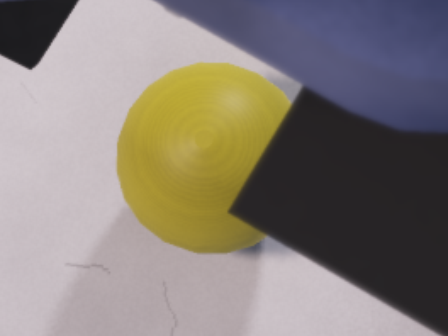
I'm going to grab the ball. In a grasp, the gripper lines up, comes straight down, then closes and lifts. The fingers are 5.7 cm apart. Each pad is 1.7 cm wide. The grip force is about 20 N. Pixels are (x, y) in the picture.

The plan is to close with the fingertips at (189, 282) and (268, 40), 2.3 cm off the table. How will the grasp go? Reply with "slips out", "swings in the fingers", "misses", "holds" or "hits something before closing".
holds
